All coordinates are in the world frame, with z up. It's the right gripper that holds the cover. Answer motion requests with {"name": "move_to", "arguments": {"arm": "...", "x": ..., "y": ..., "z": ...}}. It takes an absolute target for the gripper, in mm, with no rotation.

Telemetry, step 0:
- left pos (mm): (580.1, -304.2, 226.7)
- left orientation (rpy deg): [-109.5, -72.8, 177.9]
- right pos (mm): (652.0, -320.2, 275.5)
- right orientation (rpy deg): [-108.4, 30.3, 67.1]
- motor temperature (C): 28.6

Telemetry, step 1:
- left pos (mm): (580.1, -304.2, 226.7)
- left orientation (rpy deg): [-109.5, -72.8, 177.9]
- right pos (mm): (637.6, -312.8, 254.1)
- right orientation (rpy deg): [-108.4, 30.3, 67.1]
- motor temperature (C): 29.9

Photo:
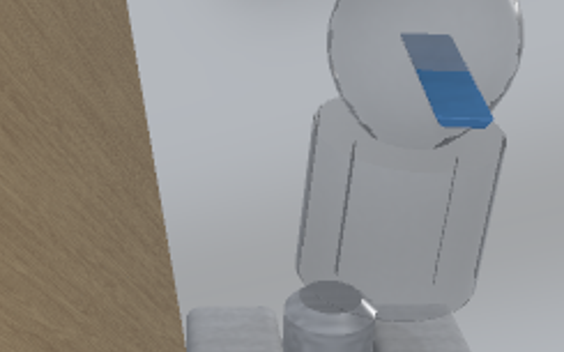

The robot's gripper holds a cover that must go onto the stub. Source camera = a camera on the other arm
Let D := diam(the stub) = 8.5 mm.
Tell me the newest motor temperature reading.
29.9 C
